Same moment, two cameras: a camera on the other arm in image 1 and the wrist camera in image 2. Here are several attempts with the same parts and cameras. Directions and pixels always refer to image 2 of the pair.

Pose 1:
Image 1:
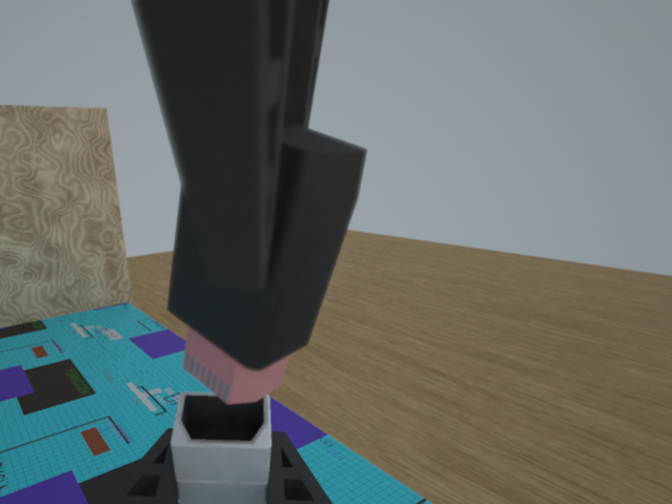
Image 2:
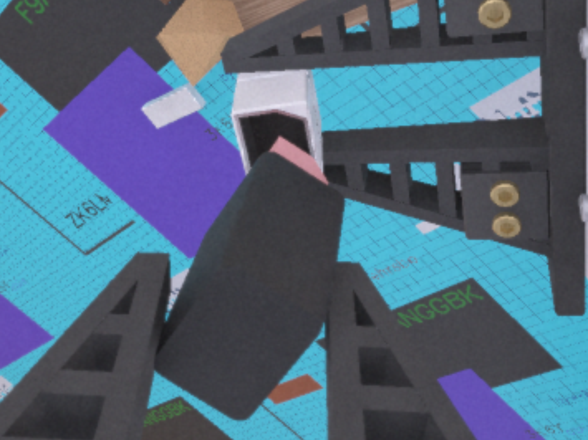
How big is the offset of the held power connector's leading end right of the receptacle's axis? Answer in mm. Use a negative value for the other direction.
1.1

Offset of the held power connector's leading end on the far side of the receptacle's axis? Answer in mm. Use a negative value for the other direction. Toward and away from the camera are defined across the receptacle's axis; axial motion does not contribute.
-1.2

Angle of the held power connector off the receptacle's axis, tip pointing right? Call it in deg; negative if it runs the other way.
6.9

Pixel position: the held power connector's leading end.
(282, 189)

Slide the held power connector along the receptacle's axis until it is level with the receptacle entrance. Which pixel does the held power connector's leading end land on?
(284, 146)

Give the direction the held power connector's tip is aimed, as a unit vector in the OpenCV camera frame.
[0.15, -0.34, 0.93]

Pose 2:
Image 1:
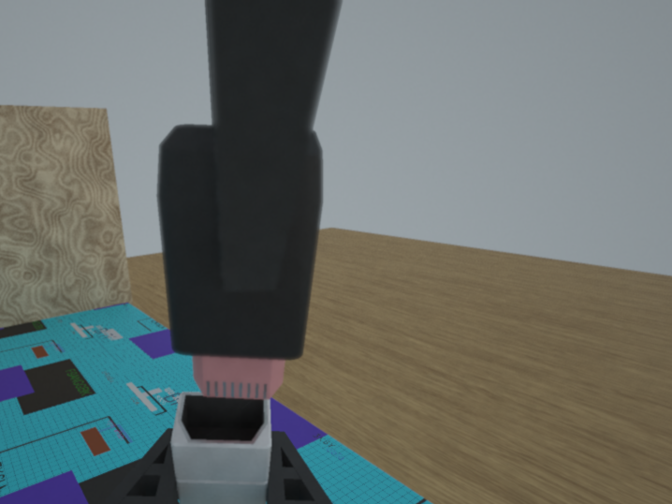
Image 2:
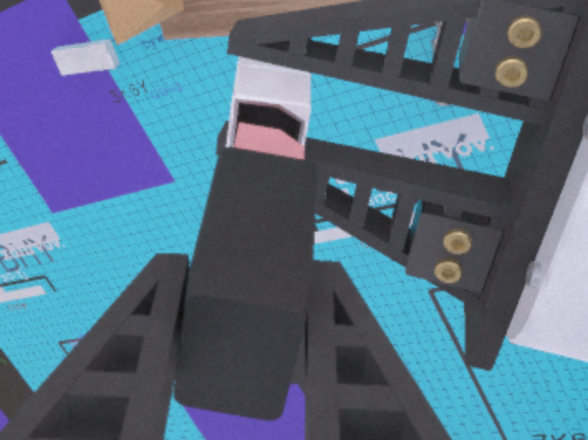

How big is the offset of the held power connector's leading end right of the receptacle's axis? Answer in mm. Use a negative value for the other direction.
0.4

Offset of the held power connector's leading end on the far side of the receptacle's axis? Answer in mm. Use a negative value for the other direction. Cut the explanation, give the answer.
-3.0

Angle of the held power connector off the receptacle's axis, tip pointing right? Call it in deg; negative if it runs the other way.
2.4

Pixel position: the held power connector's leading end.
(265, 168)

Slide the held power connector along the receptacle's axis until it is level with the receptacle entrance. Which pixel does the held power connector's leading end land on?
(268, 131)

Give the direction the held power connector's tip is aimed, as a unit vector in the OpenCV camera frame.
[0.08, -0.48, 0.87]

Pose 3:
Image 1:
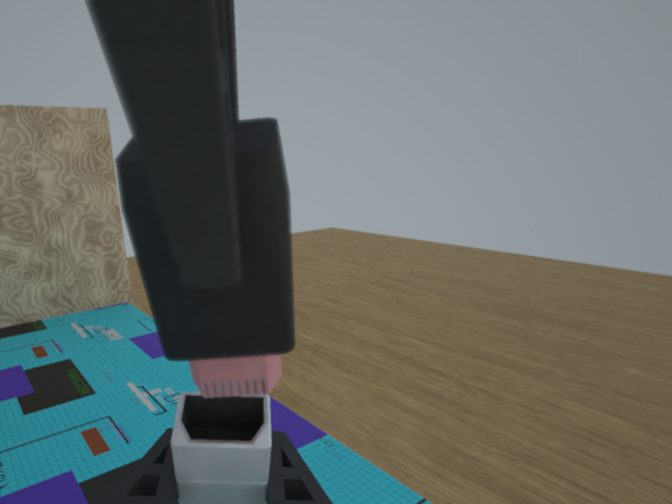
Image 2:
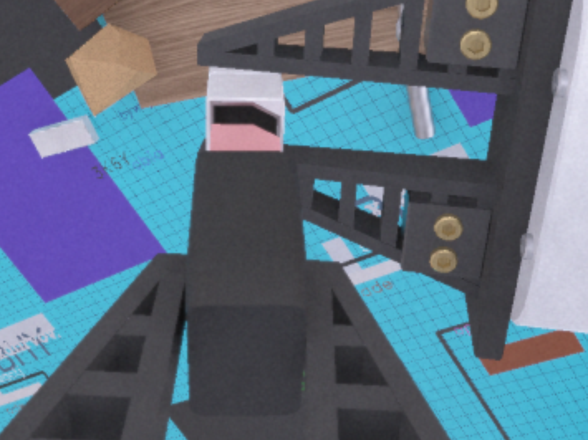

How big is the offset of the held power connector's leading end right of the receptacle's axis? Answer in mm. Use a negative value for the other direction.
0.1

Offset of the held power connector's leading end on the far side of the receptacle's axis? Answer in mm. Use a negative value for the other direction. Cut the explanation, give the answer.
-2.9

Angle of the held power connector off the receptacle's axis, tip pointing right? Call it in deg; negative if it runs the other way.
0.1

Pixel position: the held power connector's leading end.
(245, 164)

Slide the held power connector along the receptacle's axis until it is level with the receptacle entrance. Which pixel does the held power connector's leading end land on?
(244, 132)

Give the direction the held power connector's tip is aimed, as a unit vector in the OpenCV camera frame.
[-0.03, -0.50, 0.86]

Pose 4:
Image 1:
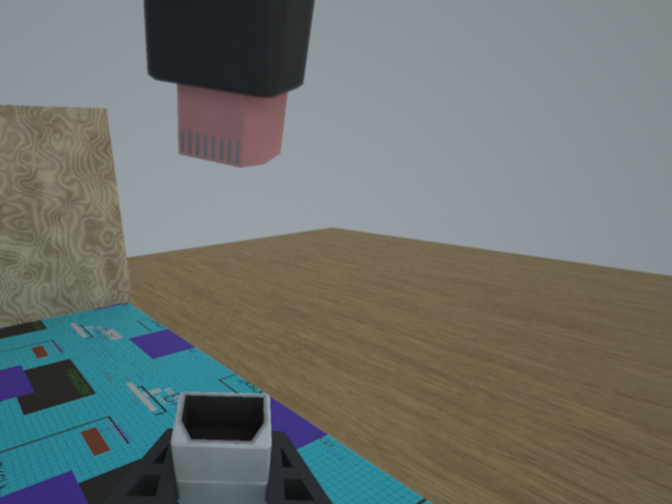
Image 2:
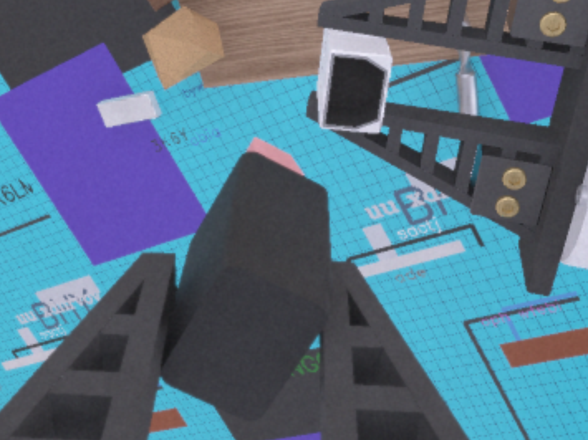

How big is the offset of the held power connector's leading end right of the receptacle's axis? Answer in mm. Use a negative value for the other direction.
-19.5

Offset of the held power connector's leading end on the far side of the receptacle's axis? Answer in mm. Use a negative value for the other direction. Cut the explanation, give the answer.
-2.9

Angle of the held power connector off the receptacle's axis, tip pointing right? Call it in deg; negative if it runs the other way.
0.7

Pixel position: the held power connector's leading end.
(261, 189)

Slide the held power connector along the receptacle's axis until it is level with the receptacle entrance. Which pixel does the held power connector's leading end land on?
(269, 86)

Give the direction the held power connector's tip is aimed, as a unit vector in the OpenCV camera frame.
[0.05, -0.34, 0.94]
